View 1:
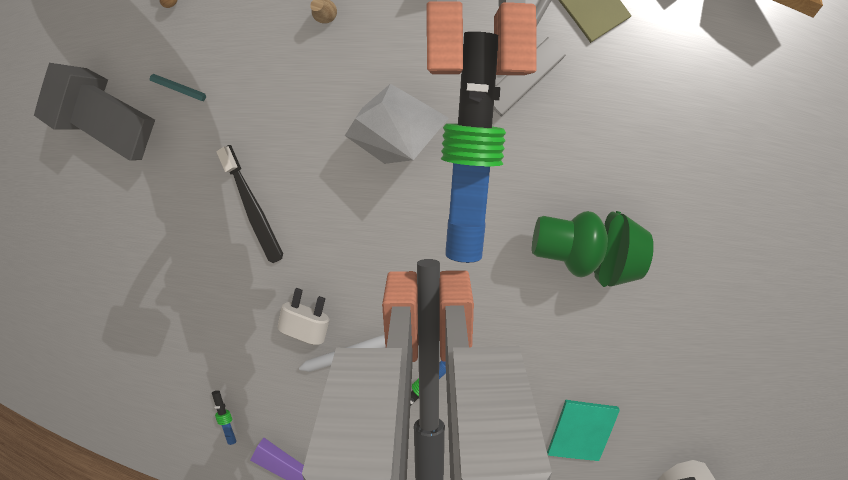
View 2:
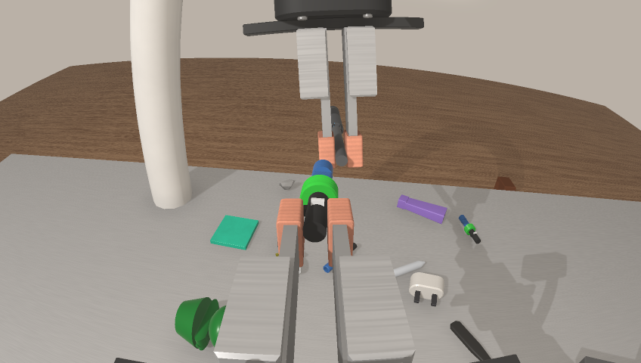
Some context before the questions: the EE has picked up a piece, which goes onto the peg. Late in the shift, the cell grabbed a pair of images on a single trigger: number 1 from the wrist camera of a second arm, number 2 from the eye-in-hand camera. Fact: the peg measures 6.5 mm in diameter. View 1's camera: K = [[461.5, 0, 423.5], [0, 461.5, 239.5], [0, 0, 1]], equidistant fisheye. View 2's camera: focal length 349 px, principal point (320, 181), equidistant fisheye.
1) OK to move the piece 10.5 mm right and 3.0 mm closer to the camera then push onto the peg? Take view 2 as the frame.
Not yet. Swing the piece's back end 4 degrees right, pivoting on its leading end. Then make that move, and slide it straight on.
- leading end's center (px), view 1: (463, 256)
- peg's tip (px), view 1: (428, 262)
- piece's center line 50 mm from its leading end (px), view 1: (478, 82)
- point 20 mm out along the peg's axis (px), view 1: (427, 194)
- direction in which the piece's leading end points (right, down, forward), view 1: [-0.06, 0.95, 0.30]
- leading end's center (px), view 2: (323, 168)
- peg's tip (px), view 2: (341, 160)
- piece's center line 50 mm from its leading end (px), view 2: (316, 214)
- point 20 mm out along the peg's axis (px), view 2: (344, 175)
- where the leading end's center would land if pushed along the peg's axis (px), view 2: (323, 168)
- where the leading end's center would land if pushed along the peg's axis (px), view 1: (463, 258)
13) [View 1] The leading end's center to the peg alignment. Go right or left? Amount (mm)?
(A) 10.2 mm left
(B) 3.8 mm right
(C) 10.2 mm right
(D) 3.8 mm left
A
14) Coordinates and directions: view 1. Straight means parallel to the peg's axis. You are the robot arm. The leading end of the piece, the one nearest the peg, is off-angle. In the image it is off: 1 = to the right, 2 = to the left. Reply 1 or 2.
2
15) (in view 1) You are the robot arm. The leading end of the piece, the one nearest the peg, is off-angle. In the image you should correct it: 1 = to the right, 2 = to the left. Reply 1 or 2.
1
